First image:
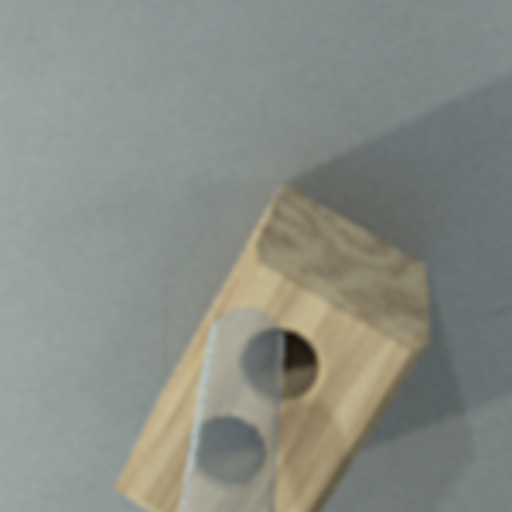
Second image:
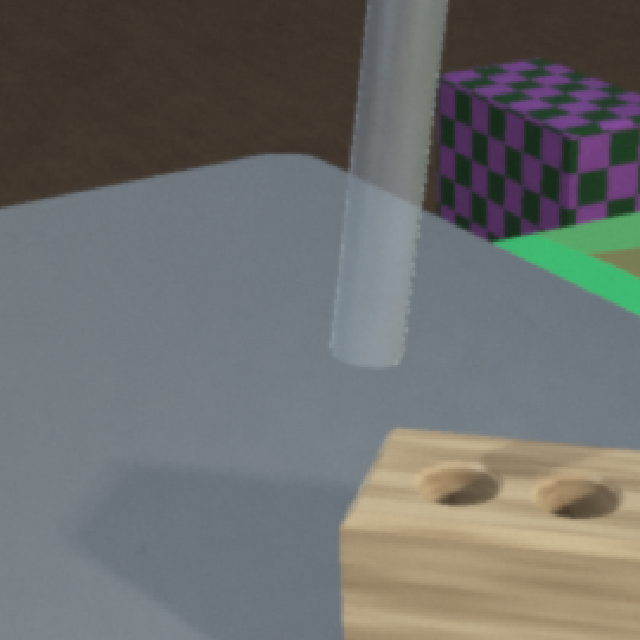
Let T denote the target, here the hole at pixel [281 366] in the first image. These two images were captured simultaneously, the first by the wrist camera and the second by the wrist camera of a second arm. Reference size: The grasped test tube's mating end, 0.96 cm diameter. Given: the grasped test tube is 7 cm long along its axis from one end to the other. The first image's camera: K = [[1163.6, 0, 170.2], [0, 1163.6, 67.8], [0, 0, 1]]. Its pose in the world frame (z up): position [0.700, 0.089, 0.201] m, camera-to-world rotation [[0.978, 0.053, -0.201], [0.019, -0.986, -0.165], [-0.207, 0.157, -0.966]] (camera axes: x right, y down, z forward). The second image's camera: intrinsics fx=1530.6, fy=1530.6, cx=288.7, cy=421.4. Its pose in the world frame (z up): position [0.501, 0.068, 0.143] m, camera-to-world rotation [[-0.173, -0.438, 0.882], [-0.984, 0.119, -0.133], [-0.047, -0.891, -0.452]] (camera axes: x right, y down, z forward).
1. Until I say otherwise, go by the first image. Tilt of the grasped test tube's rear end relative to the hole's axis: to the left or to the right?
Right
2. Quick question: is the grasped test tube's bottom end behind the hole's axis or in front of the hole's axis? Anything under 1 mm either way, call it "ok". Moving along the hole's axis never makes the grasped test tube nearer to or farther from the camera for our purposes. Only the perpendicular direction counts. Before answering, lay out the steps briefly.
The first image: leading end at [246, 336], hole at [281, 366]
The second image: leading end at [366, 357], hole at [458, 483]
Let g be the gap along the axis, d the offset away from the first image's camera, and s the offset to the right in the first image
s ≈ -5.8 mm
In the first image it looks -2.2 mm out along the axis: 0.41 g + 0.91 d + 0.04 s = -2.2
In the second image it looks 16.4 mm out along the axis: 0.87 g + 0.01 d + 0.49 s = 16.4
Solving: g = 22.3 mm, d = -12.2 mm
Answer: In front
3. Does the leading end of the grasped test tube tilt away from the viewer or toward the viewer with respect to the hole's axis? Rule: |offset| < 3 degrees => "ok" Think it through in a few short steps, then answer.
If it were straight, the grasped test tube would be seen about 24° from end-on
It's seen about 32° from end-on
Its rear end leans 32 - 24 = 8° away from the viewer, so its leading end points toward the viewer
Answer: Toward
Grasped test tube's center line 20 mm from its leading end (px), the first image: [236, 430]
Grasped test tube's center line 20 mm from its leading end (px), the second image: [383, 208]
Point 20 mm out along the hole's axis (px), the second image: [459, 353]
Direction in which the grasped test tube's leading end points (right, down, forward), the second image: [-0.09, 0.93, 0.34]
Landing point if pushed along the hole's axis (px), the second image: [369, 503]
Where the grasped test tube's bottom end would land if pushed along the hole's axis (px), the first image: [268, 279]
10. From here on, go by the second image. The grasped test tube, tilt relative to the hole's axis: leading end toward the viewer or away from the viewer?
Toward
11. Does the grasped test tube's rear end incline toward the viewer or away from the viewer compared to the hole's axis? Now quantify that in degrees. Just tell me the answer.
7 degrees away
